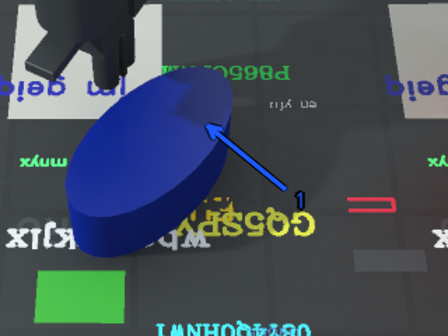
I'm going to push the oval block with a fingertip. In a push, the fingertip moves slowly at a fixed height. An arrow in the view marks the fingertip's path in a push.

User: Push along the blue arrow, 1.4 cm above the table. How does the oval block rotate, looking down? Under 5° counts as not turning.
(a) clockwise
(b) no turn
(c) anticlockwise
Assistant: c
